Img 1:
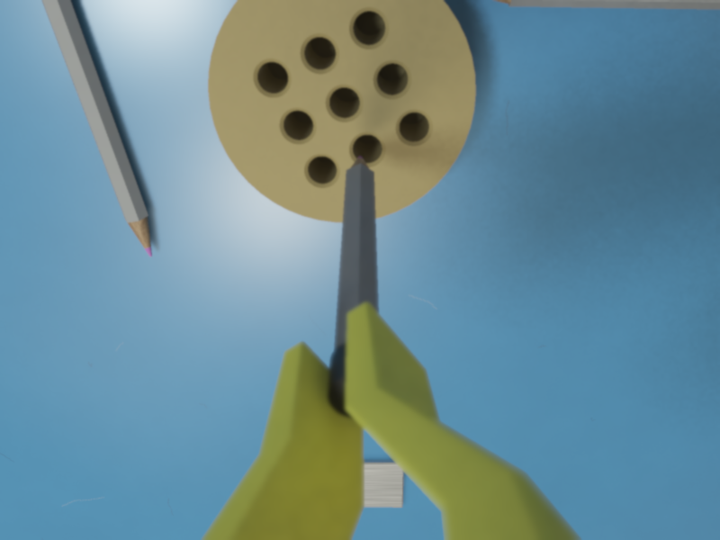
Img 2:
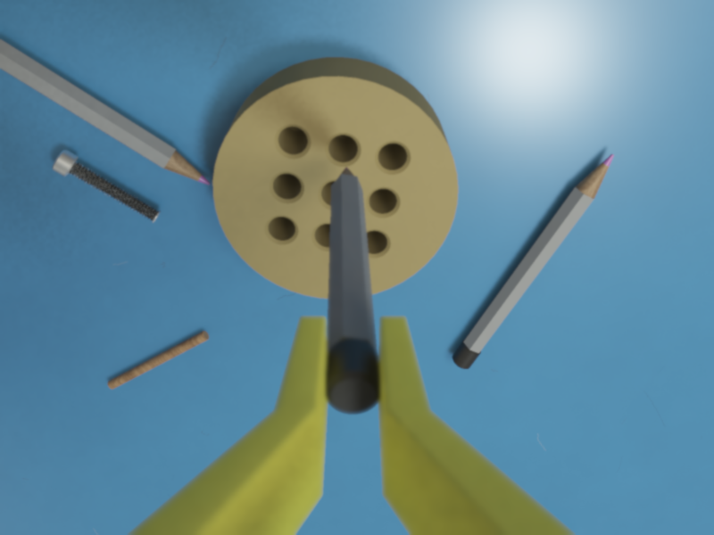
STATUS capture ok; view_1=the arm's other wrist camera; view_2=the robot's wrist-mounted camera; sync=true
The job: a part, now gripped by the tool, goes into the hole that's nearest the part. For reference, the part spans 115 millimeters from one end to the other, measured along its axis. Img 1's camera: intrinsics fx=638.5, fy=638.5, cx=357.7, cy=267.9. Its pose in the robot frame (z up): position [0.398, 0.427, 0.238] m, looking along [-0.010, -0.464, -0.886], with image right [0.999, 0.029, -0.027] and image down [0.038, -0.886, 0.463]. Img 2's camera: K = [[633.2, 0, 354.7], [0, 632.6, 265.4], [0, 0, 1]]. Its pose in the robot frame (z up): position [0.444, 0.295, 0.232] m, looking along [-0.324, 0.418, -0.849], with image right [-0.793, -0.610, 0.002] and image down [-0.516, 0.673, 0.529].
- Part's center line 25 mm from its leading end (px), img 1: x=359, y=188
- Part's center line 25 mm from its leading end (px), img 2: x=347, y=197
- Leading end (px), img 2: x=346, y=168
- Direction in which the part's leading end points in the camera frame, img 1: [0.01, -0.51, 0.86]

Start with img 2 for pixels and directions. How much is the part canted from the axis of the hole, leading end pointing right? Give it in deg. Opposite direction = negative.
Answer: -1
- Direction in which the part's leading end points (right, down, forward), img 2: [-0.02, -0.48, 0.88]

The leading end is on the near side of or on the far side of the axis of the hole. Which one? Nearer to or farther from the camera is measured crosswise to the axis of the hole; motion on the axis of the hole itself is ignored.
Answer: Far side

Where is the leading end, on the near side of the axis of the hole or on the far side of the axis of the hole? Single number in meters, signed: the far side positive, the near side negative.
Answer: 0.0020
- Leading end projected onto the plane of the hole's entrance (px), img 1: x=360, y=147

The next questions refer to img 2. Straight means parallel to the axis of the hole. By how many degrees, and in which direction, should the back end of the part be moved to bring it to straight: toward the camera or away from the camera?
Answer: 3°, away from the camera
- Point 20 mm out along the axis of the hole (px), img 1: x=366, y=169
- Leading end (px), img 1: x=360, y=157
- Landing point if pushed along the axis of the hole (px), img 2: x=346, y=155
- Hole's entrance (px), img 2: x=343, y=150
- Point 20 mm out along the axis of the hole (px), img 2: x=342, y=173
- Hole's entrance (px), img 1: x=367, y=149
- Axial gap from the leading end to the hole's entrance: 0.0112 m

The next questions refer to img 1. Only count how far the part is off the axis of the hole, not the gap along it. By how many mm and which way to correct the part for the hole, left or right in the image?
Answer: 2.3 mm right
